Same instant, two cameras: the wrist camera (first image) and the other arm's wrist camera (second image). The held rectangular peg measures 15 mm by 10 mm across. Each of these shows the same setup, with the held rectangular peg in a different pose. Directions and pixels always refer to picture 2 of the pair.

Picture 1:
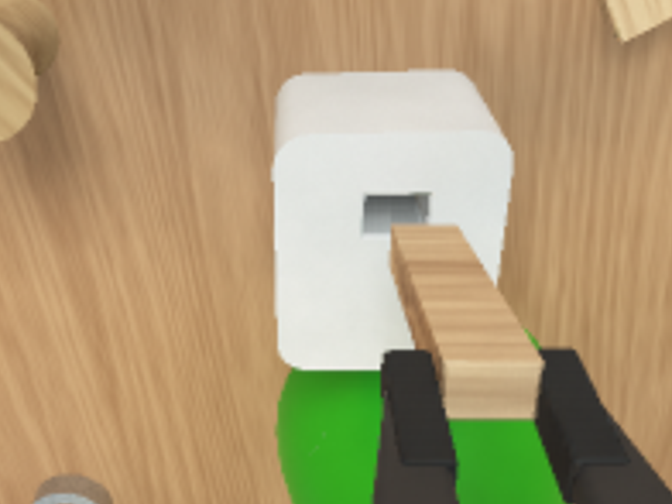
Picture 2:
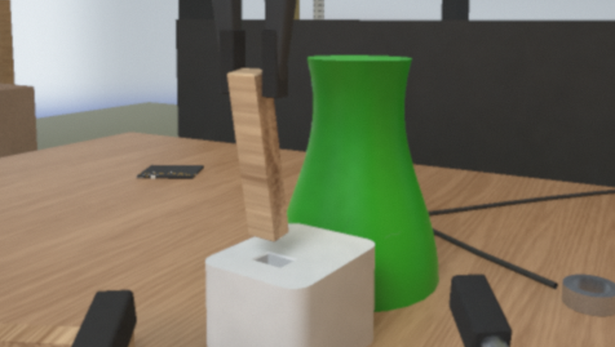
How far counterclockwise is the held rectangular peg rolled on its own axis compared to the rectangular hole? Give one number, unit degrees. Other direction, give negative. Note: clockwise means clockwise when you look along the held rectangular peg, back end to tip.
-1

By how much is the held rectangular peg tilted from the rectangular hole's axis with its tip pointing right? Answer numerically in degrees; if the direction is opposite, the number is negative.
6

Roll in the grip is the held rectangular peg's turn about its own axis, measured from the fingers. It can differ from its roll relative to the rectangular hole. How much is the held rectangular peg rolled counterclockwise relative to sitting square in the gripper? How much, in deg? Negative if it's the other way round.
-1

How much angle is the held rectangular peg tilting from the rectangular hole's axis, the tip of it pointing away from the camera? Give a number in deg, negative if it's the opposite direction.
8

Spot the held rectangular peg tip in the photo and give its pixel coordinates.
[269, 234]

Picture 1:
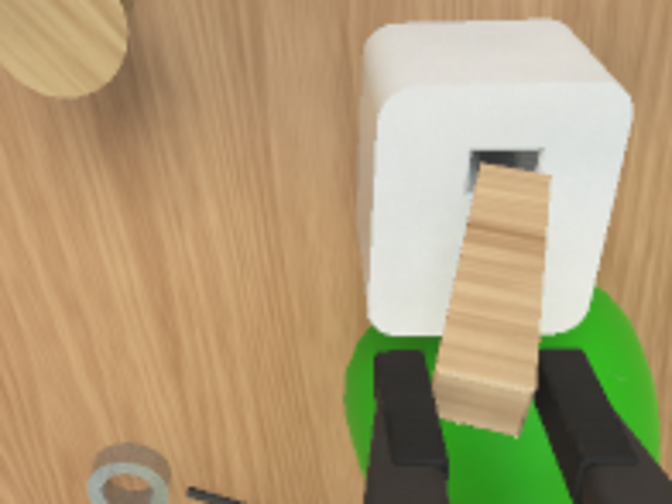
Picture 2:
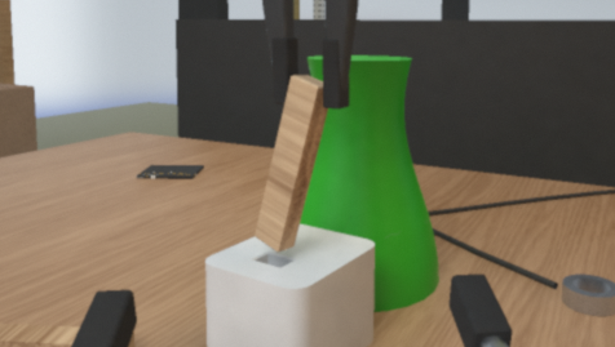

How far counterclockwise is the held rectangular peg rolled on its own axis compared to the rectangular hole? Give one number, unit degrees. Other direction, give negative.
-5

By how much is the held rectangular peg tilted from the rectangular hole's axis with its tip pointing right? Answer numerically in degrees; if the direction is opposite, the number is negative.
-12

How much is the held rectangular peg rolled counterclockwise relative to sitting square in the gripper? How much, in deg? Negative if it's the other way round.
-5

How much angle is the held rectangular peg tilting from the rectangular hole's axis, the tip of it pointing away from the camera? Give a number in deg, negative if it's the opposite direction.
9

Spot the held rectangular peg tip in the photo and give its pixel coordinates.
[273, 242]

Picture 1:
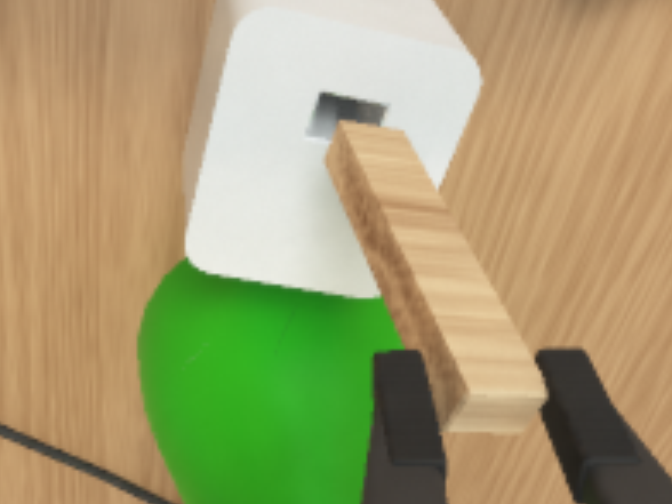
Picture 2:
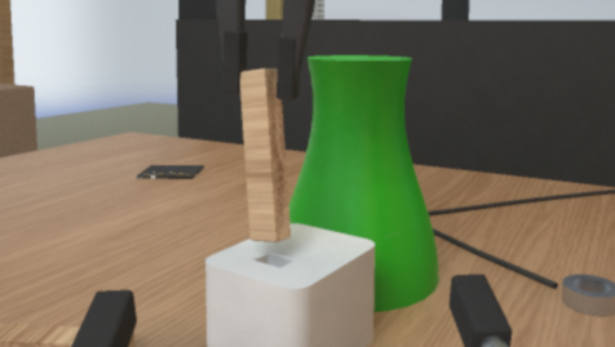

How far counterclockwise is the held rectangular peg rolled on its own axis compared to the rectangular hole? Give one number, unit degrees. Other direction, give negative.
-1

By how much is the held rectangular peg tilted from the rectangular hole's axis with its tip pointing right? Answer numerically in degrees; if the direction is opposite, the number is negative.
4

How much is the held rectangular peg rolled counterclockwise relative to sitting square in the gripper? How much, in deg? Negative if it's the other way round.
-19

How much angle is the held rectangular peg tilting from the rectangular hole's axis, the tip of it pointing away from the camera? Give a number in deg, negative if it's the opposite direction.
-10

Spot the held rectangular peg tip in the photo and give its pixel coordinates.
[270, 239]

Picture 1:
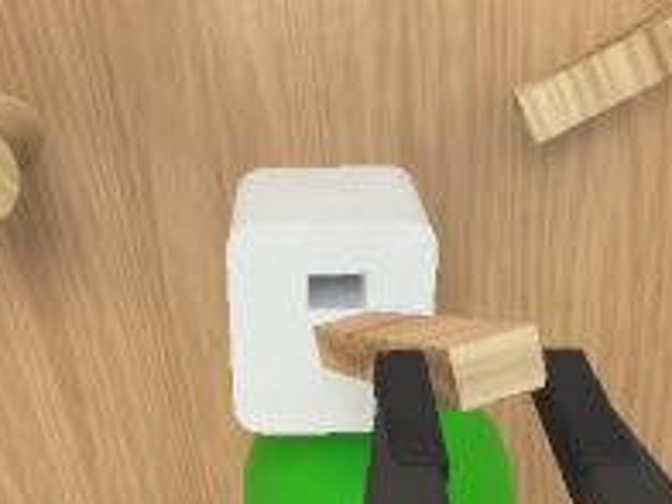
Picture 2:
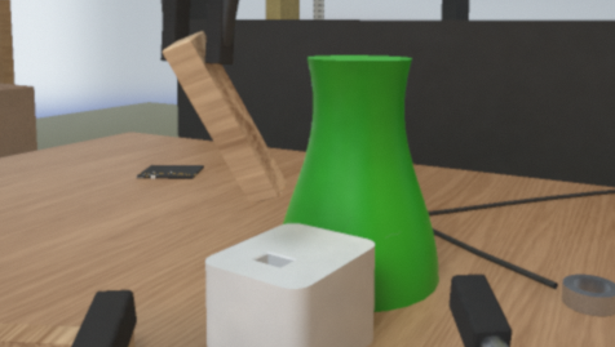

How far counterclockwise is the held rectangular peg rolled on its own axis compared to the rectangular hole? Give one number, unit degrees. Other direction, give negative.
10

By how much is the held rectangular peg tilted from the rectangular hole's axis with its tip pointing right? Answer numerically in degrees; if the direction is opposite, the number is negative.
27

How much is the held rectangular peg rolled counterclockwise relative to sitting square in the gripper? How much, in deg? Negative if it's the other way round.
13

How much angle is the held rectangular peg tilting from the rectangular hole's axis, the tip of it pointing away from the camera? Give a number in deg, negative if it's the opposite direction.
9

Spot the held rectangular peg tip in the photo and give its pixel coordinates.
[269, 194]
